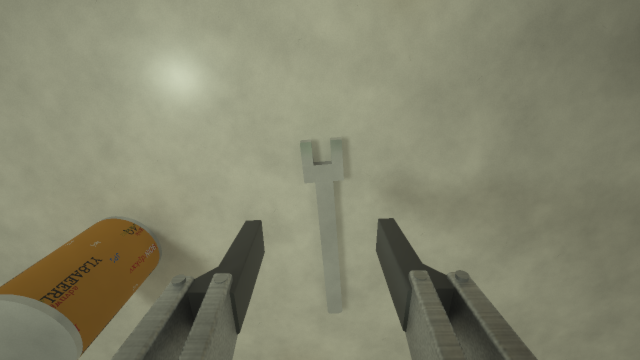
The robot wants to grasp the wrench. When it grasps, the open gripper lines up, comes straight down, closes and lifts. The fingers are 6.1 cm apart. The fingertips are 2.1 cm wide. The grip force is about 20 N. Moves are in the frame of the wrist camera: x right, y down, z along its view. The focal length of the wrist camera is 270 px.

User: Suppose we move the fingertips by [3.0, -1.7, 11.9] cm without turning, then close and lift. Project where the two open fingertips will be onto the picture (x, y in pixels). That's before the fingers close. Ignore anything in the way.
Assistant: [319, 194] and [381, 193]

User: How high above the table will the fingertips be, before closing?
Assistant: 0.3 cm

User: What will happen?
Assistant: A finger hits the wrench on the way in.
